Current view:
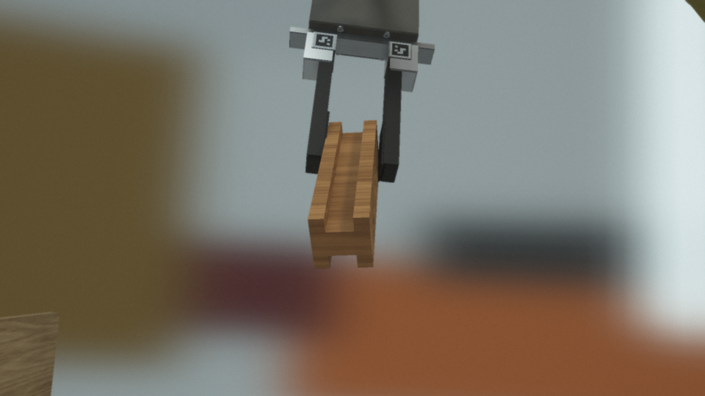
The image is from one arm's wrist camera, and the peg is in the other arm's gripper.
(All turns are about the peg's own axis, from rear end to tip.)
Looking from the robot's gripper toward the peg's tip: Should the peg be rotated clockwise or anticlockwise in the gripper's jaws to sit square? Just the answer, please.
Anticlockwise
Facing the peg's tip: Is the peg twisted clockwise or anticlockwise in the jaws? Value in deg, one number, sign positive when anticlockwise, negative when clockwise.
12
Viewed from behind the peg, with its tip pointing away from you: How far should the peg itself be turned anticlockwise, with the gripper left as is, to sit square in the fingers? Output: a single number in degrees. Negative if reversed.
12
